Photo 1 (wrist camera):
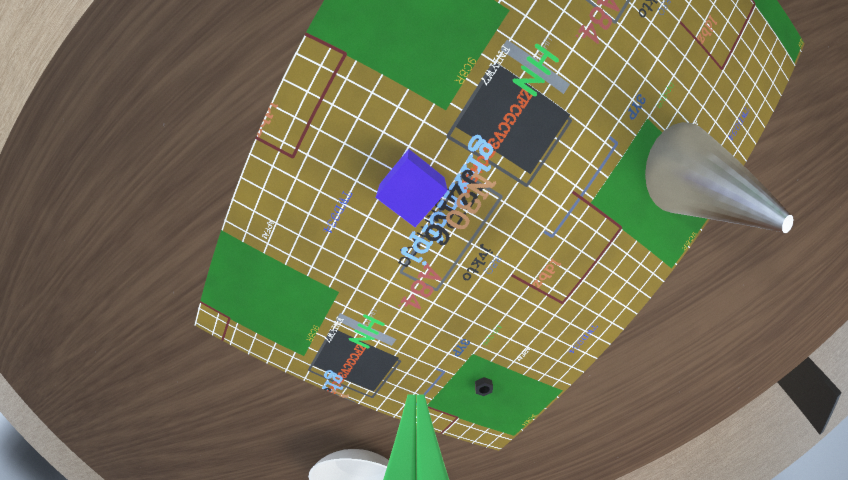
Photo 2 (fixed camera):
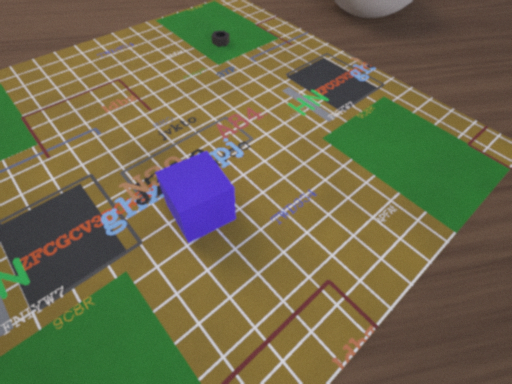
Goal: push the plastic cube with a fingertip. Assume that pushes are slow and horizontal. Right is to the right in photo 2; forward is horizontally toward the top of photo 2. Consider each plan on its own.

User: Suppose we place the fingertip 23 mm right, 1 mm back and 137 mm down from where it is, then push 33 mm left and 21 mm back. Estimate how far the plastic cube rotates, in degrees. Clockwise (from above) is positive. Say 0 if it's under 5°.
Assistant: -27

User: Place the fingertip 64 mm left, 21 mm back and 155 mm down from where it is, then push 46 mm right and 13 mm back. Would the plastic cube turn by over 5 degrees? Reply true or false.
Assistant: false

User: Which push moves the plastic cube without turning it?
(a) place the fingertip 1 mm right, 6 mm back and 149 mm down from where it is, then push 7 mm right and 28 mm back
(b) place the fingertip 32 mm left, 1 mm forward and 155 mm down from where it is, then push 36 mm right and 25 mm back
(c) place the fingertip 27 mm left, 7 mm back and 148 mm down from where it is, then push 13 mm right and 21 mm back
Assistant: (c)

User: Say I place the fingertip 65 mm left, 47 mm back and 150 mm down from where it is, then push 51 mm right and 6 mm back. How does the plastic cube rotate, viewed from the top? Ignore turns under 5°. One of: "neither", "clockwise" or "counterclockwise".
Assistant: counterclockwise

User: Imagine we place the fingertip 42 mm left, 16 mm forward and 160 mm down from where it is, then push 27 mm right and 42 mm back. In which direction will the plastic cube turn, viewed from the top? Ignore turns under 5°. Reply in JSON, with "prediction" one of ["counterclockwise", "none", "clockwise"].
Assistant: {"prediction": "none"}

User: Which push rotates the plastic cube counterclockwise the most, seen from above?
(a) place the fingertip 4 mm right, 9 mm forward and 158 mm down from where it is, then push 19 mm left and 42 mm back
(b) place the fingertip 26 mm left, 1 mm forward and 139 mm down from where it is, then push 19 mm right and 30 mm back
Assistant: (a)

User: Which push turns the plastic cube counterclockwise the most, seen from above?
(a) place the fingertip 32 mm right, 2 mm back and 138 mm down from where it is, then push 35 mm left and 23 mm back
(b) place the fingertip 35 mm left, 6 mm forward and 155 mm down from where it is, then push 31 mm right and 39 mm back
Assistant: (a)

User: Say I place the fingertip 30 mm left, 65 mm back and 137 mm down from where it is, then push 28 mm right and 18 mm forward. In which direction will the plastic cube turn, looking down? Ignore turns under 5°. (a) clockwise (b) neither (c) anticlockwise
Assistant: c

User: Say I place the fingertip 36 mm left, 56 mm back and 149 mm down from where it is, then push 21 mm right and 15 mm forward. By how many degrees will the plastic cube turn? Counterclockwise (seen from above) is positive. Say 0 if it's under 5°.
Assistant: 0

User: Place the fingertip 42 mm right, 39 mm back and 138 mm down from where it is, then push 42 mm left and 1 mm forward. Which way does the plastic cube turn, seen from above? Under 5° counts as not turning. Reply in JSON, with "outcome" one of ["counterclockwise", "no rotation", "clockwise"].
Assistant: {"outcome": "clockwise"}

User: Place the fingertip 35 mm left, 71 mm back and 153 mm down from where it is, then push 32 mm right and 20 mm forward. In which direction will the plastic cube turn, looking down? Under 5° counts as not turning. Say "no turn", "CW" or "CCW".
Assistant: CCW

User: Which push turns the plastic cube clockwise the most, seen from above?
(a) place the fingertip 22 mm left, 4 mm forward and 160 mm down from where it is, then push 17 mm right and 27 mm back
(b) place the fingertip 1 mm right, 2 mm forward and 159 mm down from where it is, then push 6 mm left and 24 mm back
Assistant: (a)
